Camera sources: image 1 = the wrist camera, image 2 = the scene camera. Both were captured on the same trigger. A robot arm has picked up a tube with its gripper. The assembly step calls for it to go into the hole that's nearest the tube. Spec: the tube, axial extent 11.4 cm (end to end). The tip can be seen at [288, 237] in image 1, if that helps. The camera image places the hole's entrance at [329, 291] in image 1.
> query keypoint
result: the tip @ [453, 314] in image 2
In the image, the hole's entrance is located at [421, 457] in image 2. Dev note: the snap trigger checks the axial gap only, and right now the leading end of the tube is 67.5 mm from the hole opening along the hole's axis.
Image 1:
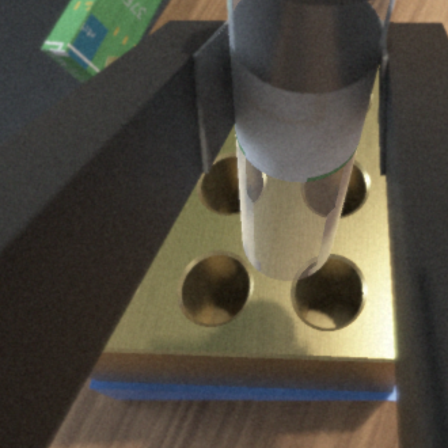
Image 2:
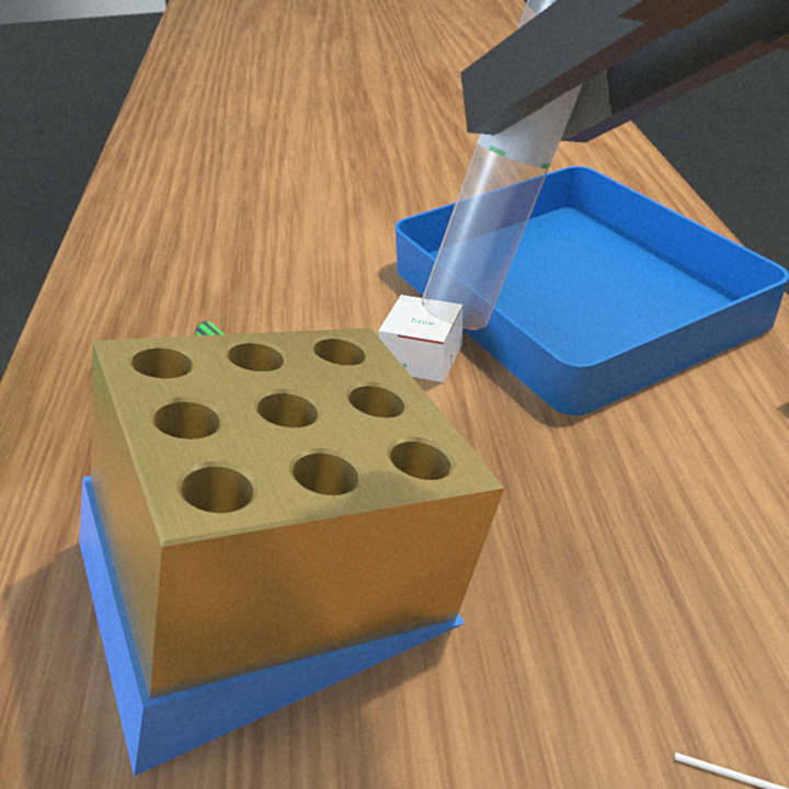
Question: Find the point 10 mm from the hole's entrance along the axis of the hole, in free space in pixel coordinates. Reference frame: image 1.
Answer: [327, 283]

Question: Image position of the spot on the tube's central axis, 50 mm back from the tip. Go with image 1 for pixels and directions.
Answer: [297, 142]

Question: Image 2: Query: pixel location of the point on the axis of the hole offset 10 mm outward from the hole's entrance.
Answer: [427, 437]

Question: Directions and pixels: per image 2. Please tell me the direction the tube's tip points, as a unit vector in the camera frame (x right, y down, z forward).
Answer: [-0.30, 0.85, 0.42]

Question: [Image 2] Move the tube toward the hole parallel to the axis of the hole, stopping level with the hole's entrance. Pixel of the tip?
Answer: [410, 466]

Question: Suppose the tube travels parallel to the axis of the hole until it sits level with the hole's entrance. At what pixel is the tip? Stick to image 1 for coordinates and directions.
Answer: [307, 302]

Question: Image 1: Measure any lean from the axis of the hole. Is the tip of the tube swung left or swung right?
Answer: It's swung left.

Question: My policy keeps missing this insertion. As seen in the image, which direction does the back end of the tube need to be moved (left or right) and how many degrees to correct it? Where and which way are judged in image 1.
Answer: Left, 8 degrees

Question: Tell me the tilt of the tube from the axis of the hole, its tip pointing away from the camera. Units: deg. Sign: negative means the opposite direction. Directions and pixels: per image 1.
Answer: 0

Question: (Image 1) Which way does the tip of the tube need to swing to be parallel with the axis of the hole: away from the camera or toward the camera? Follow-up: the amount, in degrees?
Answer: 0°

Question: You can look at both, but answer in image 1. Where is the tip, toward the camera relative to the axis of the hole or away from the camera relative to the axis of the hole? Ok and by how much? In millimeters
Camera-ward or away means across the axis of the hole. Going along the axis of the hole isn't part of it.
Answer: Toward, 1.7 mm

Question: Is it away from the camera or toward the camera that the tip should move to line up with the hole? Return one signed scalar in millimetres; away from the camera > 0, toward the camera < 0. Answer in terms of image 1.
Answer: 1.7

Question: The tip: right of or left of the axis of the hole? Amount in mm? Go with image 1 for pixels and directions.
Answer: Left, 8.3 mm

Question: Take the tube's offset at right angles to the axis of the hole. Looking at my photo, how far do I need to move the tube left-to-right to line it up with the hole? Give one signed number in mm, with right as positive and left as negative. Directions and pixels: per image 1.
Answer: +8.3 mm

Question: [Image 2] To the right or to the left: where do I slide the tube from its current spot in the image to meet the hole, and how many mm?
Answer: To the right, 3.3 mm
